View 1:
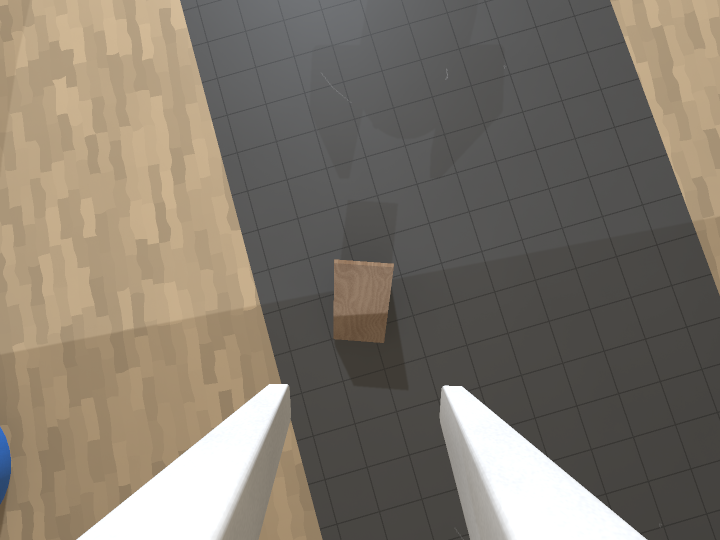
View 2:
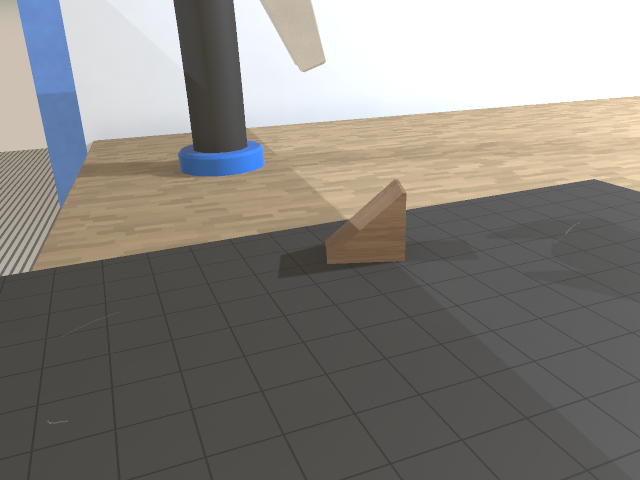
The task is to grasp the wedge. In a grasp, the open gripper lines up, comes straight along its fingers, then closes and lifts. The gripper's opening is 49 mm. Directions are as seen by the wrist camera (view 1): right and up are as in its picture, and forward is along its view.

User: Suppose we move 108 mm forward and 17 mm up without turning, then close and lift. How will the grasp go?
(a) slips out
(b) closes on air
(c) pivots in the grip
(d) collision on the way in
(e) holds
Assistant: e

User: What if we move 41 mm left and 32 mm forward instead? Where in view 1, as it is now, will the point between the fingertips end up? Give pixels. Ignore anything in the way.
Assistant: (265, 373)

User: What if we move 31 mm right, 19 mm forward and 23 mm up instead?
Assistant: (446, 321)

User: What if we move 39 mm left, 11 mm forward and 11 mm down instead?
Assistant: (256, 419)

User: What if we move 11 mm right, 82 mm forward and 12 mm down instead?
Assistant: (381, 368)

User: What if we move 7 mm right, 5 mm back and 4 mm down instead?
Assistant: (386, 418)

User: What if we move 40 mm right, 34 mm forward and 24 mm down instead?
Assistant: (460, 429)

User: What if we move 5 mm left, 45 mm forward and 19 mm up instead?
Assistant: (353, 322)
